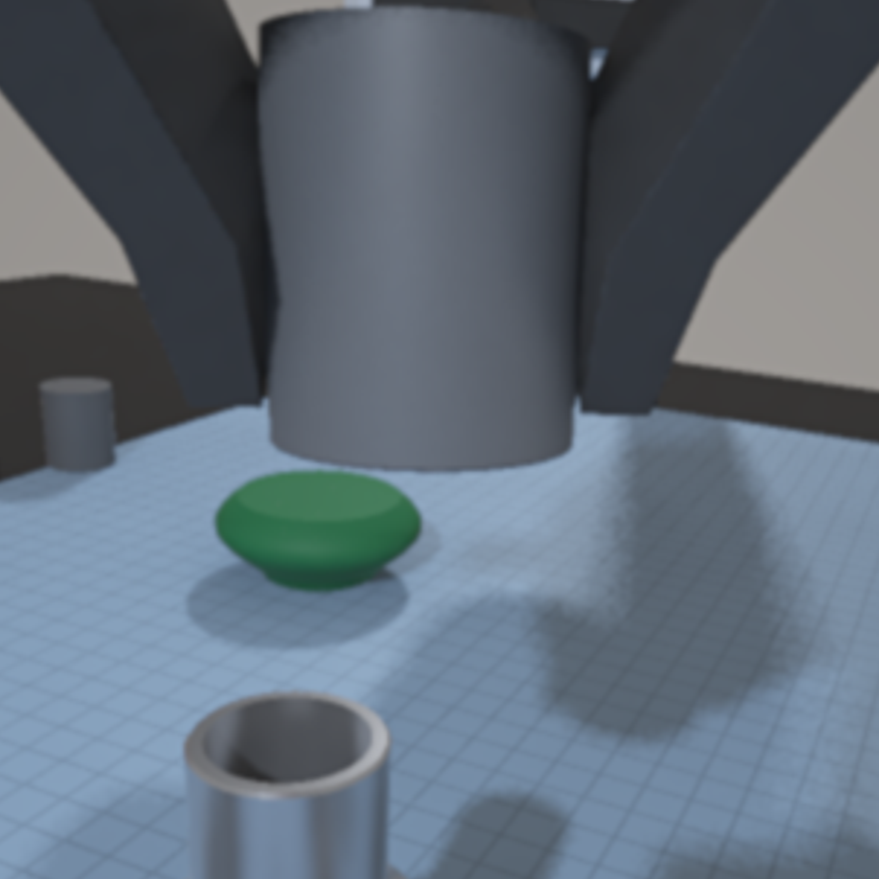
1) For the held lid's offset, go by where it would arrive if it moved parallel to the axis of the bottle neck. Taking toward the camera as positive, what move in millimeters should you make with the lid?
-3.0 mm

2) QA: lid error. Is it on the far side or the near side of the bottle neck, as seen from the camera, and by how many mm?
Near side, 3.0 mm

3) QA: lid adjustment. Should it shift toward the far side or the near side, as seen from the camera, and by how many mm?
Far side, 3.0 mm

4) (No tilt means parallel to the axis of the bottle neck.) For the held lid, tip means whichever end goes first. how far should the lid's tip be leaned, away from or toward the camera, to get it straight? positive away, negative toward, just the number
+5.4°

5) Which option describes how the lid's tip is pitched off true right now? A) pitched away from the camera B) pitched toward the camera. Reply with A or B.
B

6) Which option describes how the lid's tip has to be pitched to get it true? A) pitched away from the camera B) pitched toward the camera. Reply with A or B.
A

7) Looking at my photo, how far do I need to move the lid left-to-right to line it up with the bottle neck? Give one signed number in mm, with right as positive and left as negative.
-11.7 mm
